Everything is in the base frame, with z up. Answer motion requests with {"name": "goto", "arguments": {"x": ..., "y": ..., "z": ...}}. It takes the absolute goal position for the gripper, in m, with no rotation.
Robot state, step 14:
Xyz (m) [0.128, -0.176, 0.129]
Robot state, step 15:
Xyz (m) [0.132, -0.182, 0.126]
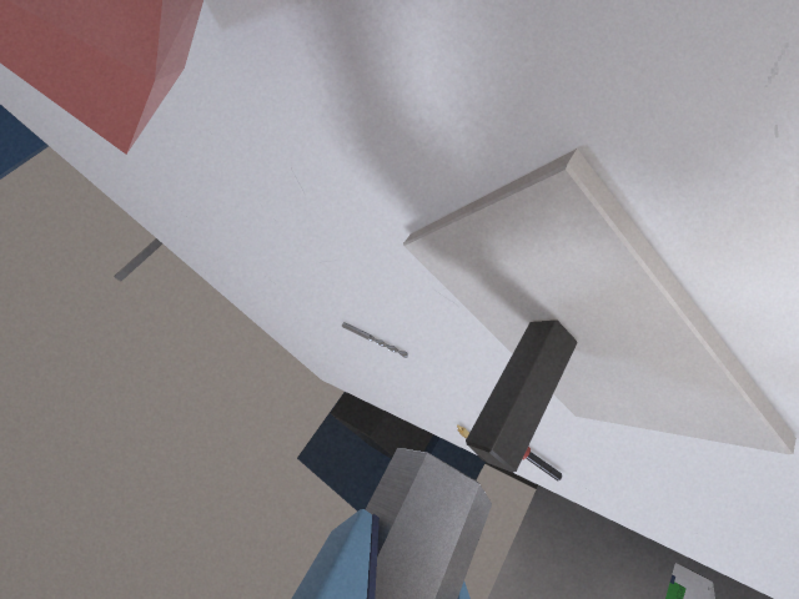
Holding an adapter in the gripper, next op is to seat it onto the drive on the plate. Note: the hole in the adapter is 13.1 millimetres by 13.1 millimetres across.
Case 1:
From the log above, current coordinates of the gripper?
[0.132, -0.182, 0.126]
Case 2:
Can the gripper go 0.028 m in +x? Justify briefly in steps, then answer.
Now at [0.132, -0.182, 0.126]
Move by [0.028, 0.000, 0.000]
x: 0.132 + 0.028 = 0.160
y: -0.182 + 0.000 = -0.182
z: 0.126 + 0.000 = 0.126
Answer: {"name": "goto", "arguments": {"x": 0.160, "y": -0.182, "z": 0.126}}
